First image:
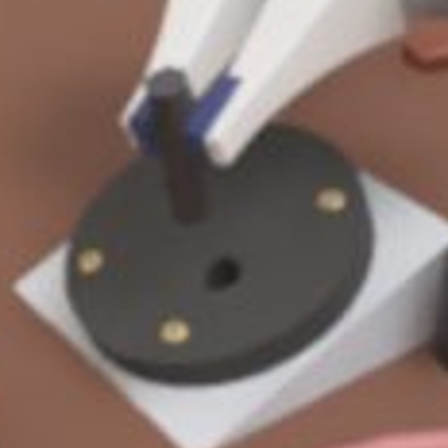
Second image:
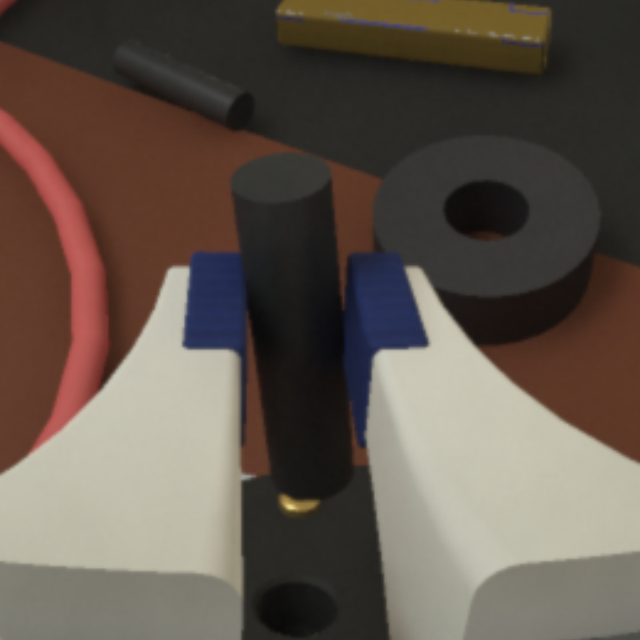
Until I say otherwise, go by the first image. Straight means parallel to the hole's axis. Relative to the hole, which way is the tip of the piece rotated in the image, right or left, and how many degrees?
Left, 10 degrees
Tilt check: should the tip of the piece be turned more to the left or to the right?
right
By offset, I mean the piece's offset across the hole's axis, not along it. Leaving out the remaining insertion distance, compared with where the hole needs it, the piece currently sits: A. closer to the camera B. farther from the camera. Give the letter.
B
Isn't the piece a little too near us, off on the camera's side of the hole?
No
